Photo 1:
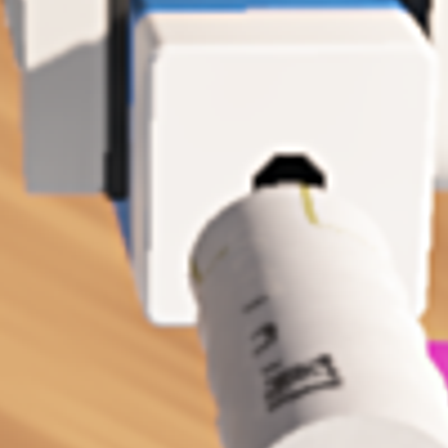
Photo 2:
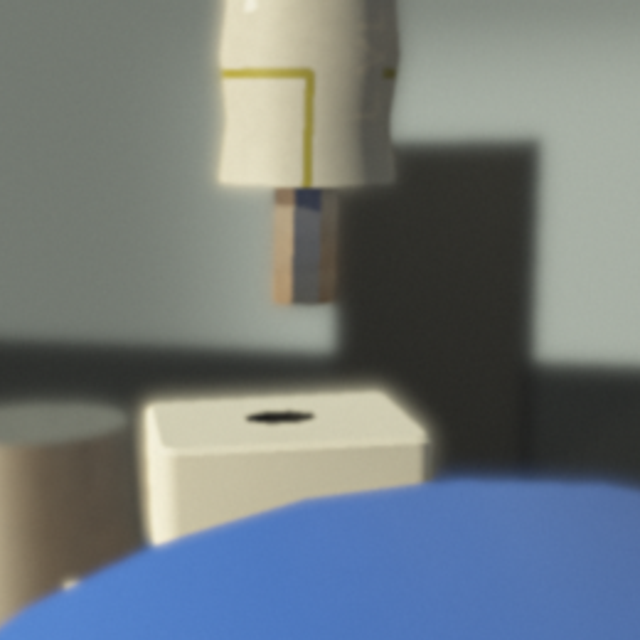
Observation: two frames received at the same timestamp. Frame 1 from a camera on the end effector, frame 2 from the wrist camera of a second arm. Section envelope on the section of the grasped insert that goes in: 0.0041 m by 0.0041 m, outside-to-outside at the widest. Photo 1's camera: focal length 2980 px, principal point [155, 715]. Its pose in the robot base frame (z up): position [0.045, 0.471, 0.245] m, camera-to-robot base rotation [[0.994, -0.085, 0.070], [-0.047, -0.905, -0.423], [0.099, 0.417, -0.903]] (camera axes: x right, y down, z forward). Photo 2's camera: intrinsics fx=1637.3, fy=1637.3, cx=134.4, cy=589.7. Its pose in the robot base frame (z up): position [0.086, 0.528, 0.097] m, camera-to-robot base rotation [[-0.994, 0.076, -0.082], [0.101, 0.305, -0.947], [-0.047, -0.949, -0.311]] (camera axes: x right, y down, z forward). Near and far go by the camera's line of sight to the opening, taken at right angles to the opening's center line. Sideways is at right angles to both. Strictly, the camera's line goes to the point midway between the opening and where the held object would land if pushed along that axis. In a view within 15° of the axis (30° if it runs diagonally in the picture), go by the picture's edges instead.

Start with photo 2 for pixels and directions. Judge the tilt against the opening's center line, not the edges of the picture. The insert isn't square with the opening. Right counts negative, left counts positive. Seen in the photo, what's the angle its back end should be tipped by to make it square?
3°
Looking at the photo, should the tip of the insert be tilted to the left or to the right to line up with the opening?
To the right.
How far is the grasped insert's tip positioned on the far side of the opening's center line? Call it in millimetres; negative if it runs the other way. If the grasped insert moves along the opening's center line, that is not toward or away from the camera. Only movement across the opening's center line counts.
0.6
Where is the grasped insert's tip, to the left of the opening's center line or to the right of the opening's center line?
right
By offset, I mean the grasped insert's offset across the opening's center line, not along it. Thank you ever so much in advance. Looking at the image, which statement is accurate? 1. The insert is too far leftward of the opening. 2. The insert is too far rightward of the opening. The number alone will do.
2
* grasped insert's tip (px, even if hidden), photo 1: [277, 232]
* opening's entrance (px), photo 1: [289, 189]
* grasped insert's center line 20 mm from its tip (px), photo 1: [312, 348]
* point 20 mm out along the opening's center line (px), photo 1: [340, 296]
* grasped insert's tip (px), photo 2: [303, 303]
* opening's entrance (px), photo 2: [280, 417]
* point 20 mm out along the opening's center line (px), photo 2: [273, 95]
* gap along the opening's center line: 7.2 mm
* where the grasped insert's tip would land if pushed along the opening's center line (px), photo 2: [304, 414]
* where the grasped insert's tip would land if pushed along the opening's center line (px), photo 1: [261, 195]
